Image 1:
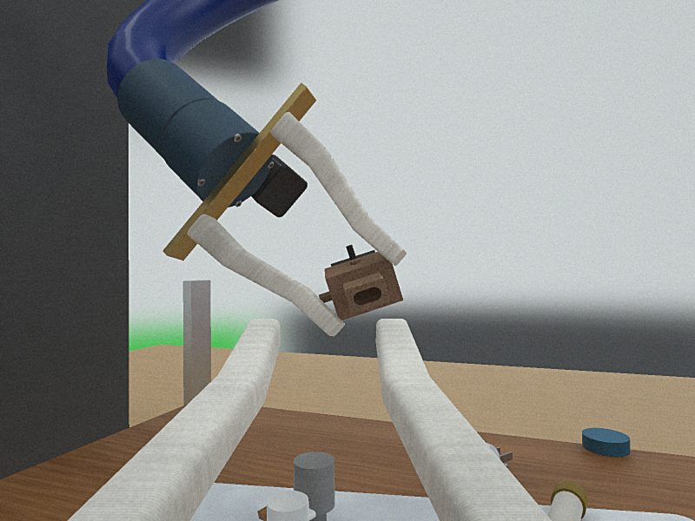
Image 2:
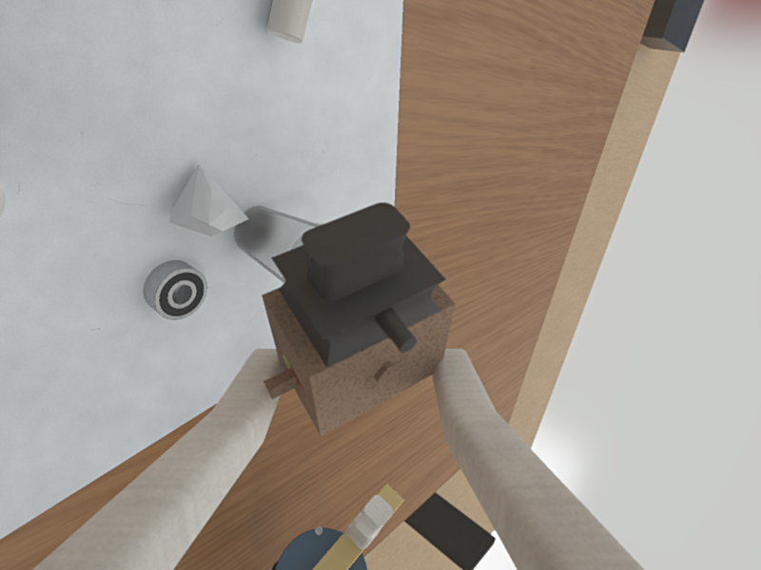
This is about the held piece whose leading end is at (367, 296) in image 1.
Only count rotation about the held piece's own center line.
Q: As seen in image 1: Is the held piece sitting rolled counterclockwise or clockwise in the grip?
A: clockwise
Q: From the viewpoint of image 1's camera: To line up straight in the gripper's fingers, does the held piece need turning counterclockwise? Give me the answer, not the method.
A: yes
